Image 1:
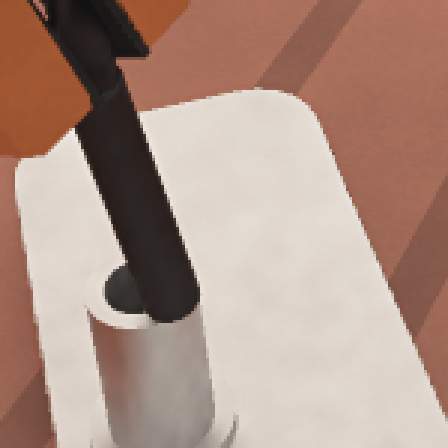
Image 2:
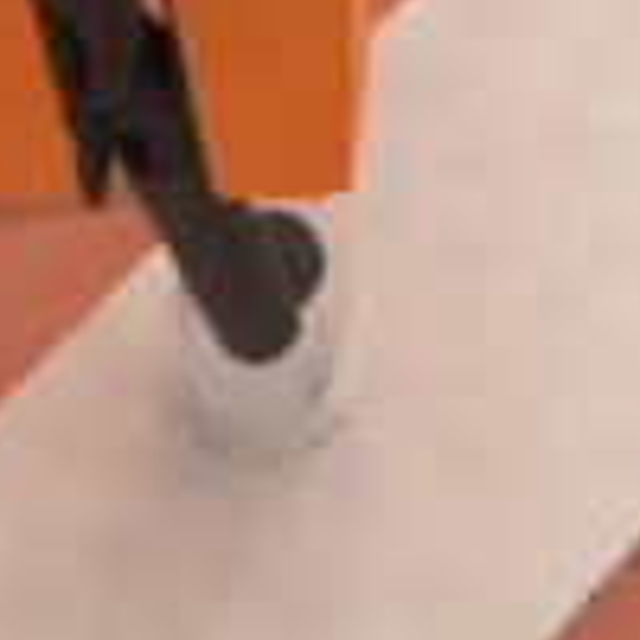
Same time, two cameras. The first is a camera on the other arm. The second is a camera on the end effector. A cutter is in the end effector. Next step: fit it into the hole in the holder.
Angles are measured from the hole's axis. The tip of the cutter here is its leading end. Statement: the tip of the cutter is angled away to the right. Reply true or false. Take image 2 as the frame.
true
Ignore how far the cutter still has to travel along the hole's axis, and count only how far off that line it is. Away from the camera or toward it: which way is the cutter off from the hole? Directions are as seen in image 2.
toward
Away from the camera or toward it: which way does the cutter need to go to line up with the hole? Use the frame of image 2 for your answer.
away
